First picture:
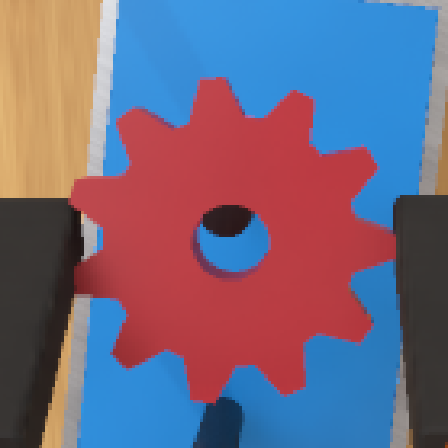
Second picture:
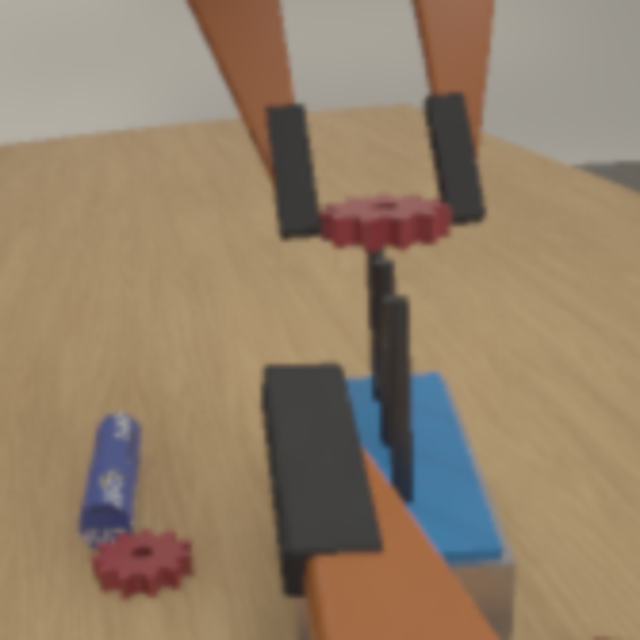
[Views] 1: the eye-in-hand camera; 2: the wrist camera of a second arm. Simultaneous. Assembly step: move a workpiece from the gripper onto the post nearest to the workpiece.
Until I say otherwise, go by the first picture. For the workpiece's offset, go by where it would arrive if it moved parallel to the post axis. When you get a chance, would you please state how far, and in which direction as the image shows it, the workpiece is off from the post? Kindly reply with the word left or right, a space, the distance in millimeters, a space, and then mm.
right 2 mm

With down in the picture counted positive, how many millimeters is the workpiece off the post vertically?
2 mm
